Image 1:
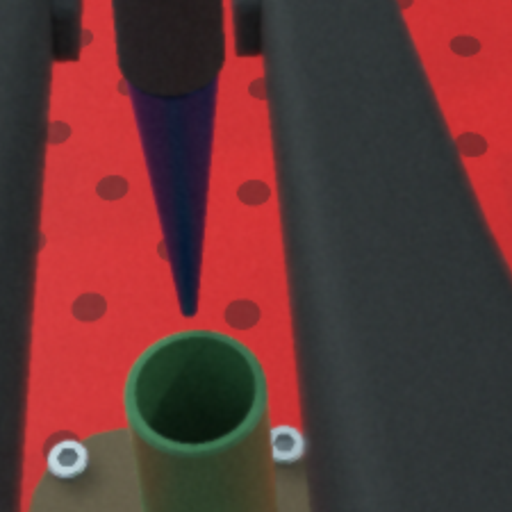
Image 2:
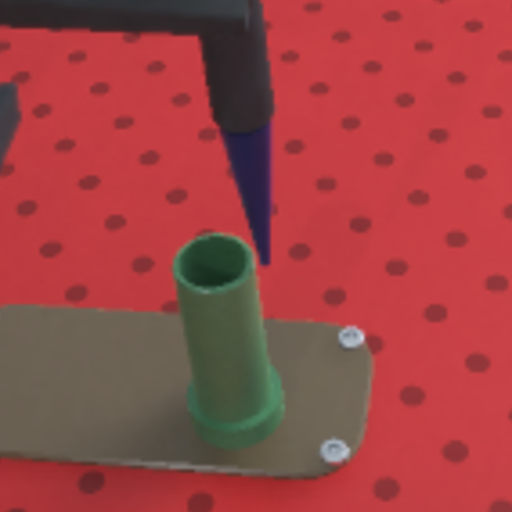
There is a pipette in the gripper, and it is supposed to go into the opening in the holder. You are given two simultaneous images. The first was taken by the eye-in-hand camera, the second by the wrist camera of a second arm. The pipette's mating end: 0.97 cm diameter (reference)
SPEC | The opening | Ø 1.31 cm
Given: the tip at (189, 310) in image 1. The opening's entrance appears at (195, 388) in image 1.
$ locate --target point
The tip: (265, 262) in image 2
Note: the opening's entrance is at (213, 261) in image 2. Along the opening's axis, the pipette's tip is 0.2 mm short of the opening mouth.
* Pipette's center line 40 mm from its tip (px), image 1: (170, 49)
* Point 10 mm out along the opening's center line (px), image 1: (187, 329)
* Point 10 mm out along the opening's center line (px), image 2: (206, 224)
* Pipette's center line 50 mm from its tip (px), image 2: (236, 62)
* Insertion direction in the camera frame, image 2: [0.05, 0.77, 0.63]
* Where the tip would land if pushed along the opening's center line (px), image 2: (265, 263)
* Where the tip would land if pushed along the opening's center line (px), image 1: (189, 311)
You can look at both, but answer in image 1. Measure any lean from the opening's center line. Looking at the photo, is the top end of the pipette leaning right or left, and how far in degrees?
Right, 2°
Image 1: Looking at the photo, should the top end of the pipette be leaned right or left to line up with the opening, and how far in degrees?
Left, 2°
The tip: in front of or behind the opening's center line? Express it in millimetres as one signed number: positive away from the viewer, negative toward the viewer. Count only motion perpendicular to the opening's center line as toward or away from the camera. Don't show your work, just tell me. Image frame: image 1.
9.9
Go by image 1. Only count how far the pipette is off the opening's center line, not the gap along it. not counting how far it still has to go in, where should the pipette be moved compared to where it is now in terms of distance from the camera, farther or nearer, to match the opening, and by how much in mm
nearer, 9.9 mm
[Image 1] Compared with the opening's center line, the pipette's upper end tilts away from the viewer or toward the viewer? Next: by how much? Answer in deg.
0°
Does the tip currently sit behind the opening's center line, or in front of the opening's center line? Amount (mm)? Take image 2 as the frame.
In front, 2.4 mm
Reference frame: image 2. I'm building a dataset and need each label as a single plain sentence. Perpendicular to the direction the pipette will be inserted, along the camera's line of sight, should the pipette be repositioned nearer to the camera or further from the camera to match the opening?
It should be repositioned further from the camera.
